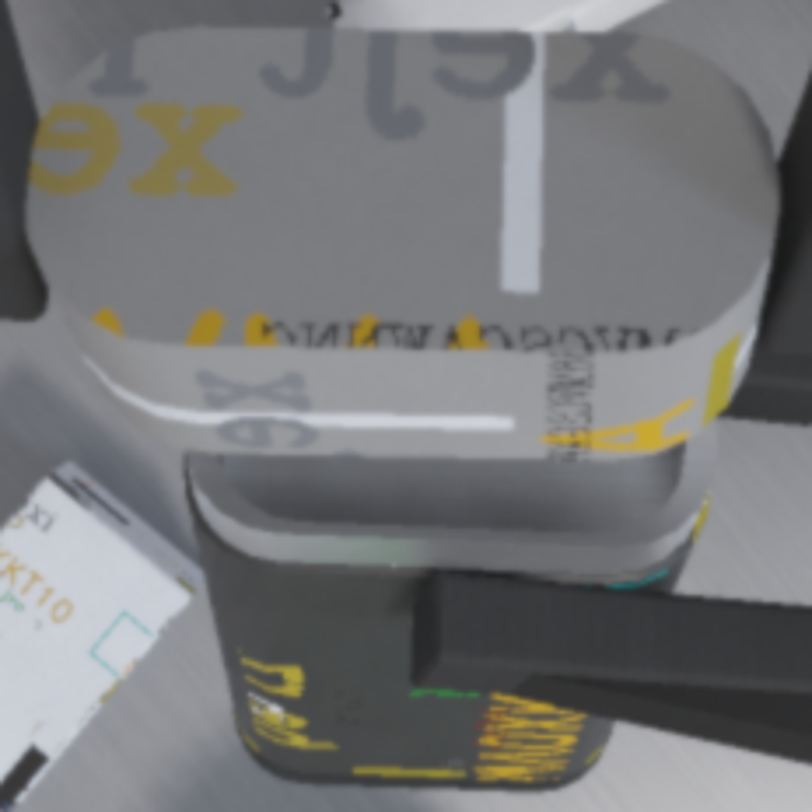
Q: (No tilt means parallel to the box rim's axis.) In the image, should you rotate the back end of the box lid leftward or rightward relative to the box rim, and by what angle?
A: Rightward, 4°
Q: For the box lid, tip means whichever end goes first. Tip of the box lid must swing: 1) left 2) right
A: 1
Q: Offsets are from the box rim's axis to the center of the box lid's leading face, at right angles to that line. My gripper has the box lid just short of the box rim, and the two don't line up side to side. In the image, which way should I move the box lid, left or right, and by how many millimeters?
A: Right, 3.9 mm
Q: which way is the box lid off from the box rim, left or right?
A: left
